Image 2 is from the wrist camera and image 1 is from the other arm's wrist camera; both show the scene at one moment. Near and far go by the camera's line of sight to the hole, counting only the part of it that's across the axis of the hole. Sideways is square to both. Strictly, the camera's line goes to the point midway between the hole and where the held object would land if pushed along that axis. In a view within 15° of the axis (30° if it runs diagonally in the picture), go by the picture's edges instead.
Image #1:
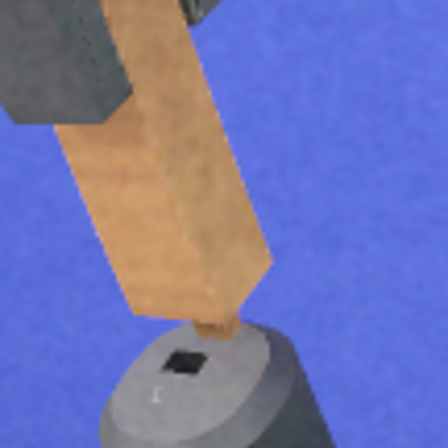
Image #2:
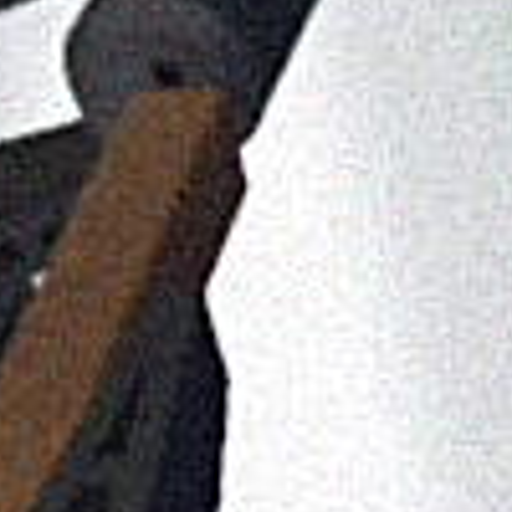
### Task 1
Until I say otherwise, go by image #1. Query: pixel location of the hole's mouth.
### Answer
[185, 362]

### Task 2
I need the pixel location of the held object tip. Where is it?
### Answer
[220, 331]

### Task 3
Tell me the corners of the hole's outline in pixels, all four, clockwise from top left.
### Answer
[174, 349], [210, 354], [195, 375], [160, 370]

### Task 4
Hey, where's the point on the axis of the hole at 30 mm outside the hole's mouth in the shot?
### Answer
[58, 72]

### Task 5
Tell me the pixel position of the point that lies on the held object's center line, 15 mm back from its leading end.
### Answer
[163, 191]

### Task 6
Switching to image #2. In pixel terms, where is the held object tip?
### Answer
[208, 108]

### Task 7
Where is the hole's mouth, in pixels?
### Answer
[168, 81]

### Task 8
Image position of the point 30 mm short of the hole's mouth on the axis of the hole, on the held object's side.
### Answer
[47, 319]

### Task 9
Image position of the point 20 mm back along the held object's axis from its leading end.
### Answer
[139, 259]

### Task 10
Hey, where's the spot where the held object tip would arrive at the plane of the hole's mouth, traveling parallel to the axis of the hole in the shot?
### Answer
[211, 102]

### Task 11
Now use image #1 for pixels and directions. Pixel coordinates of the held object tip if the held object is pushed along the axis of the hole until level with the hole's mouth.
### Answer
[223, 338]
